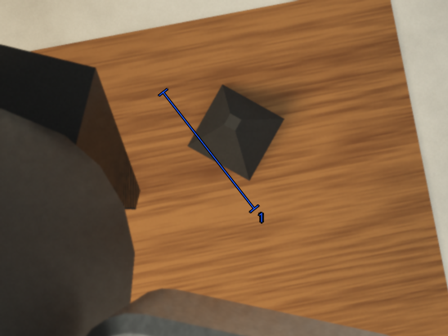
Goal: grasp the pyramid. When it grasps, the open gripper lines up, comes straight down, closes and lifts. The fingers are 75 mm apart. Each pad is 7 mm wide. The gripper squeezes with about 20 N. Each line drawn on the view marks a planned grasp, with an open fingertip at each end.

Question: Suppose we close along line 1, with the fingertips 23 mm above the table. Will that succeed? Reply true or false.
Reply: false
